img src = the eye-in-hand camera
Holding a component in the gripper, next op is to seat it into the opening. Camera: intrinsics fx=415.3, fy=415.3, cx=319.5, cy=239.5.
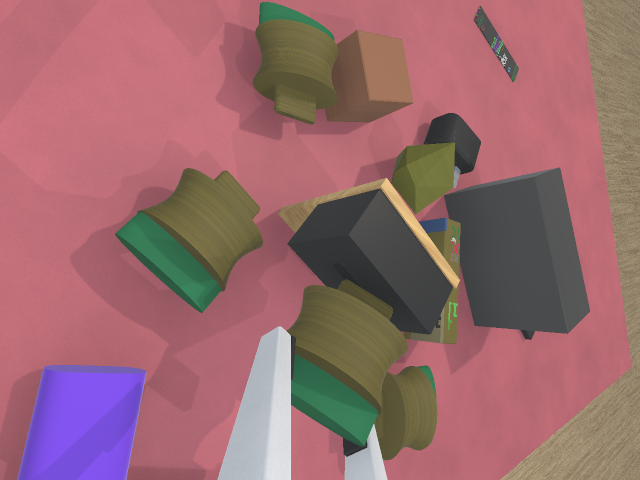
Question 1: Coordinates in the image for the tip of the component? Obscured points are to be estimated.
(368, 295)
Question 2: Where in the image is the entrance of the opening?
(353, 284)
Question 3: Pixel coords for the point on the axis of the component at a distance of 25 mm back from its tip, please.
(342, 343)
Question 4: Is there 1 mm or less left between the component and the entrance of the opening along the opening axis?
Yes
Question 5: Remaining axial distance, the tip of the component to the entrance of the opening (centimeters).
0.08 cm
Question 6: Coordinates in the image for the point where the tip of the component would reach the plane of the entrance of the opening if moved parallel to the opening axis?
(369, 293)
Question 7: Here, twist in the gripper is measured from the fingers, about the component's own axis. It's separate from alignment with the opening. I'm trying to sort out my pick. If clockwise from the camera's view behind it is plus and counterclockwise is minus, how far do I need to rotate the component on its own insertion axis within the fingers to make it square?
32°
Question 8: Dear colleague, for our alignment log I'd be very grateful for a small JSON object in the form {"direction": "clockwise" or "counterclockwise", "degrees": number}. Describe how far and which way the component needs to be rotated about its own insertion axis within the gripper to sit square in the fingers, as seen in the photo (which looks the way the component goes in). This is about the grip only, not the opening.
{"direction": "clockwise", "degrees": 32}
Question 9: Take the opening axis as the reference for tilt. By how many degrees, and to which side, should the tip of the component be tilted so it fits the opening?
2° to the right
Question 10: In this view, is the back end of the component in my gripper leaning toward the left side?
No
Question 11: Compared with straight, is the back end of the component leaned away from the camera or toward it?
Toward the camera
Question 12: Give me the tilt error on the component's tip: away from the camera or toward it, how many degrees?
Away from the camera, 5°
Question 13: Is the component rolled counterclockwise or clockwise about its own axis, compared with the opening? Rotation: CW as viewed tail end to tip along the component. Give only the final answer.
Counterclockwise
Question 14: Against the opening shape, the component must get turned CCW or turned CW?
CW
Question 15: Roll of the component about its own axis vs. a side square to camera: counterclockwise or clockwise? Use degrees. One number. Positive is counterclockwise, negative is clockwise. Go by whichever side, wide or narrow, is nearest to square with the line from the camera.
-6
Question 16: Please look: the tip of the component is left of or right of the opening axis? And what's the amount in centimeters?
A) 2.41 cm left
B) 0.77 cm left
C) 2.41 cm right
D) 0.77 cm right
D
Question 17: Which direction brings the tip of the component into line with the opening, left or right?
Left
